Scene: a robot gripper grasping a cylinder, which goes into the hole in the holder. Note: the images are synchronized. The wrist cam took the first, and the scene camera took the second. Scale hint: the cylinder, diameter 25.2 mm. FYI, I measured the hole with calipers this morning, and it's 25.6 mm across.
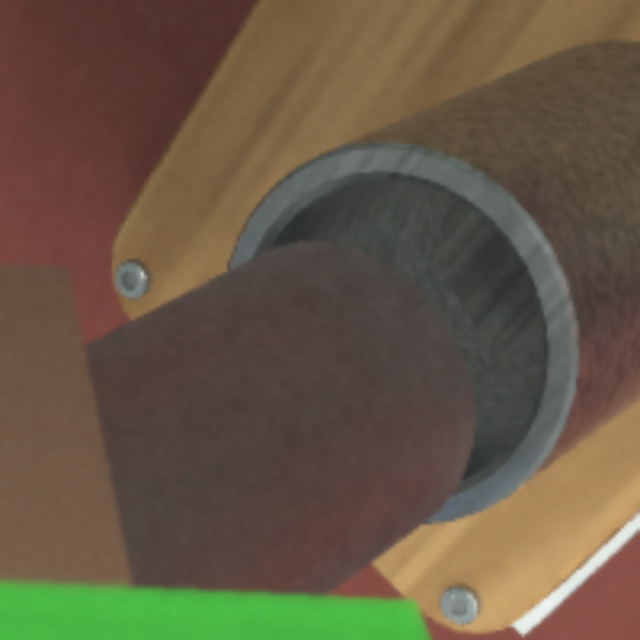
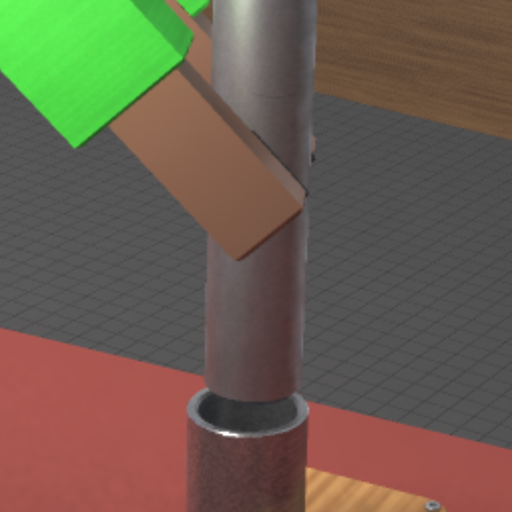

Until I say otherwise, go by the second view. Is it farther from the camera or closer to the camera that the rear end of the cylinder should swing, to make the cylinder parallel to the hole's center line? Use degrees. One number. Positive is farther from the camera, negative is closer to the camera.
-1.8
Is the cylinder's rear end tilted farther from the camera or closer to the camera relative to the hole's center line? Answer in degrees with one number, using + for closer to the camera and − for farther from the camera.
-1.8
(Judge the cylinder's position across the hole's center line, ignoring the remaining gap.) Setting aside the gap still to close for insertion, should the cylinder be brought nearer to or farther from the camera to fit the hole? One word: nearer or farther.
nearer
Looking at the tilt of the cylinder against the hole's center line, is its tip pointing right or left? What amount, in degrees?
0.4° left
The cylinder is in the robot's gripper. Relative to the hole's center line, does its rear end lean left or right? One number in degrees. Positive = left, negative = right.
-0.4
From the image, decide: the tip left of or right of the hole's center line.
right
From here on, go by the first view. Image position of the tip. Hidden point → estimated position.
(341,389)
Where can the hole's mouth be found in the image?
(385,342)
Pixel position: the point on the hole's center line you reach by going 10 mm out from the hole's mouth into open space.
(319,380)
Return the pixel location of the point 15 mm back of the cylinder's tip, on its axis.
(236,454)
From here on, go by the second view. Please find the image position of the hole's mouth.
(248,407)
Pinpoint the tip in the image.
(252,388)
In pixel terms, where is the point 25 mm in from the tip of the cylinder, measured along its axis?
(255,299)
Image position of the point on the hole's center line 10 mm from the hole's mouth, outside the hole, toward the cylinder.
(248,372)
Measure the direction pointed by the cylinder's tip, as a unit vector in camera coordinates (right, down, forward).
[-0.07, 0.93, 0.36]
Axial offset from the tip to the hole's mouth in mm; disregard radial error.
4 mm
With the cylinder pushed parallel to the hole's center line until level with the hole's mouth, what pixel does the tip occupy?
(252,401)
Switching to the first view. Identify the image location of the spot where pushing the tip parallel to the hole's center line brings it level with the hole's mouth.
(366,374)
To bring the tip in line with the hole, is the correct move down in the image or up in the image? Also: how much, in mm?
1 mm up
